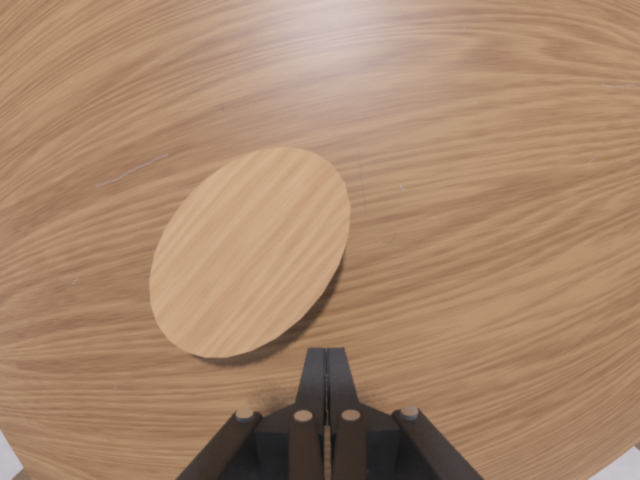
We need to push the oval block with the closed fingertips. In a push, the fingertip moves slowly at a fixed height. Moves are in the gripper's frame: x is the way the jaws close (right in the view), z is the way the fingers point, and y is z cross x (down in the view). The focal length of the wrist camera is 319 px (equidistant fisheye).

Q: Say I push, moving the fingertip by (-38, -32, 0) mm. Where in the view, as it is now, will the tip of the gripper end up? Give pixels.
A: (226, 295)

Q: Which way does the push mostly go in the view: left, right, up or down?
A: left

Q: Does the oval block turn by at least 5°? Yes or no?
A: Yes
